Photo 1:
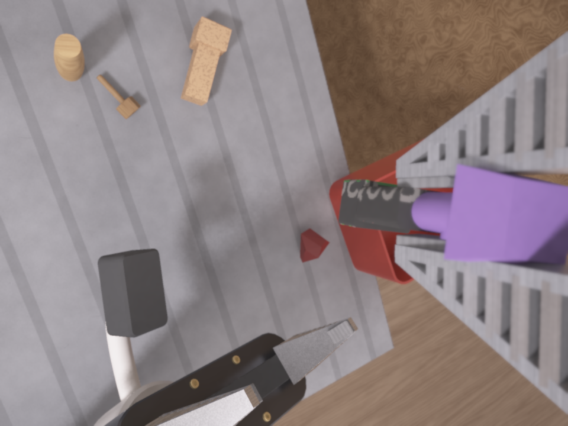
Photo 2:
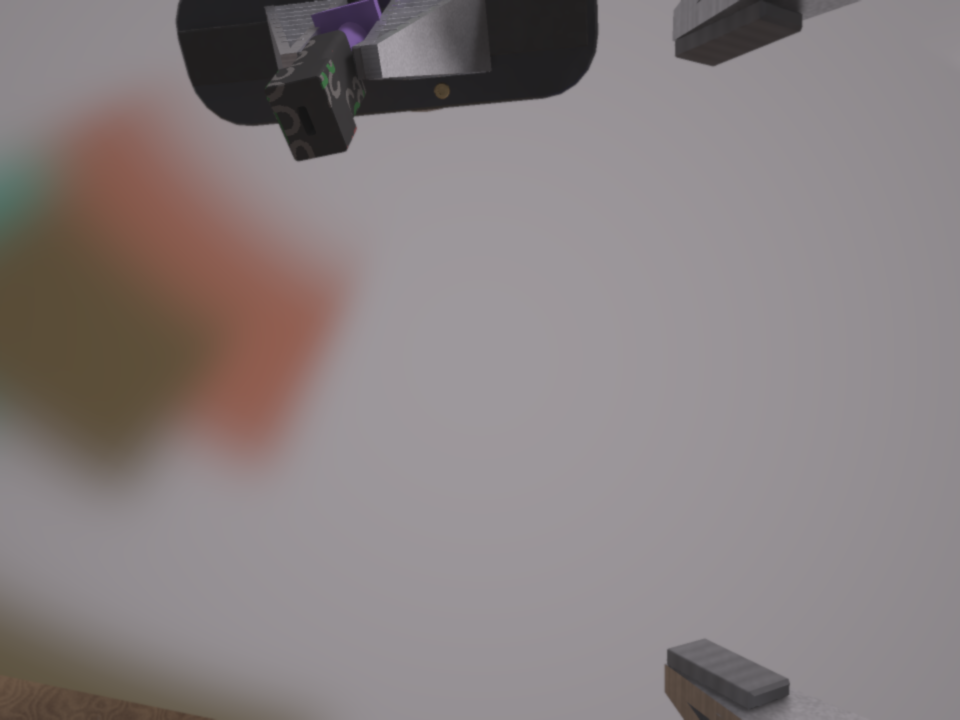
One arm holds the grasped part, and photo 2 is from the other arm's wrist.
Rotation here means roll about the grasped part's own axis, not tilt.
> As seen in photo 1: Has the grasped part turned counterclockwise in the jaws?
No
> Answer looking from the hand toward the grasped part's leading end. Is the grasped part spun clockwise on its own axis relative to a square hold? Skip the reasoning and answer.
Yes
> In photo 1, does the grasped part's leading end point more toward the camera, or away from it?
Away
